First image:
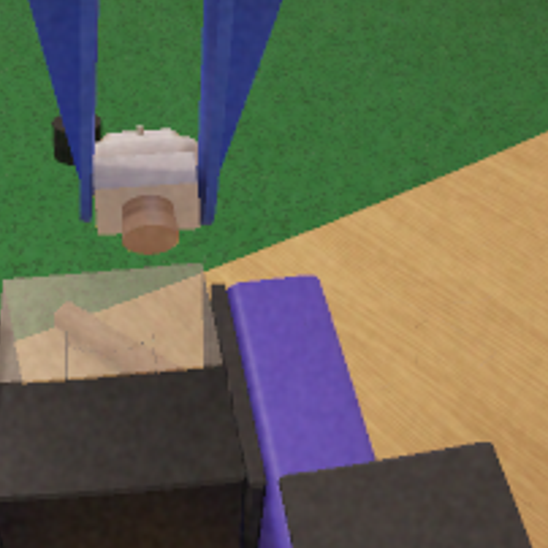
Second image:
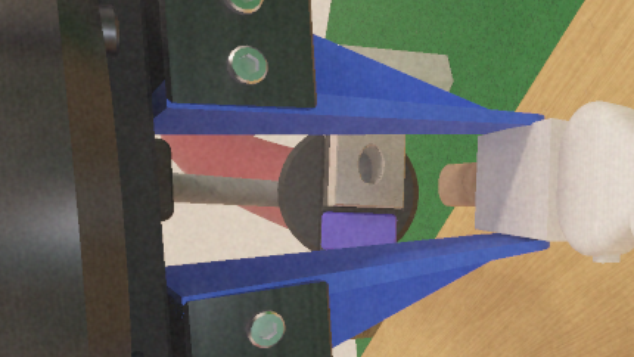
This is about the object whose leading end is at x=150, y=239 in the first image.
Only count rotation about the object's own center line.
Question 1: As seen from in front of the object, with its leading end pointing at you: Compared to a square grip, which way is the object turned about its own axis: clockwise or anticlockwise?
Anticlockwise

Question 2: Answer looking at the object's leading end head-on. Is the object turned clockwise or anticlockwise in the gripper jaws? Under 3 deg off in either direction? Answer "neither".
Anticlockwise

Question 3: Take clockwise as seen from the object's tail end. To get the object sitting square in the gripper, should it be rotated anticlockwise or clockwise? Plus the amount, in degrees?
6 deg anticlockwise
